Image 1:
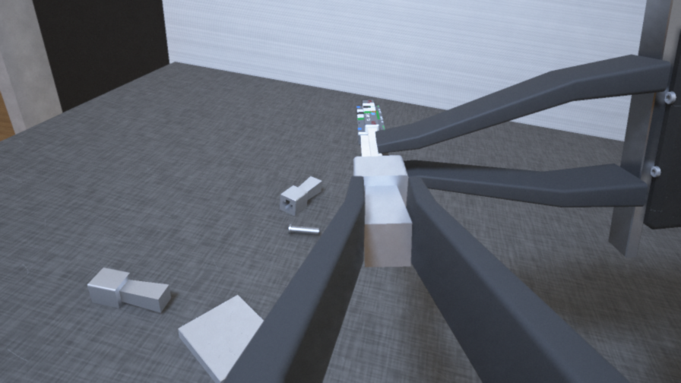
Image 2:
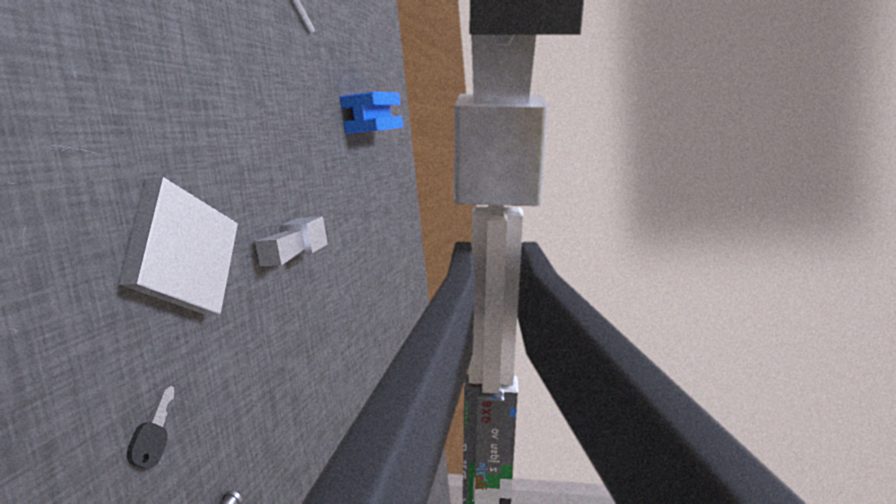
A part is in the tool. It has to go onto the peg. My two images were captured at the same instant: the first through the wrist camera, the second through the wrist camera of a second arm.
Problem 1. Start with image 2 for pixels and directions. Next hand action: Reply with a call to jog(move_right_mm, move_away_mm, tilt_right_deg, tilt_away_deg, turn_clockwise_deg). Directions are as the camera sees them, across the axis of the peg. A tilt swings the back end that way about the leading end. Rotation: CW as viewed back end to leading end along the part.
jog(0.2, 0.0, 0, 0, 0)
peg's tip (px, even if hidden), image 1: [377, 174]
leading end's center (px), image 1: [378, 178]
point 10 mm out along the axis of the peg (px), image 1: [378, 183]
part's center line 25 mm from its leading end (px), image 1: [381, 203]
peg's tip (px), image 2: [497, 208]
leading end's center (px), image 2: [497, 192]
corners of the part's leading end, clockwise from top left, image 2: [458, 180], [536, 182], [542, 206], [453, 204]
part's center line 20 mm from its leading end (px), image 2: [500, 111]
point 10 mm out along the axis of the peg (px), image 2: [498, 170]
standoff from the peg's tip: 4.2 mm
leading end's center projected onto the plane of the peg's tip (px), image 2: [496, 208]
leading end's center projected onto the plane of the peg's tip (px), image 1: [377, 174]
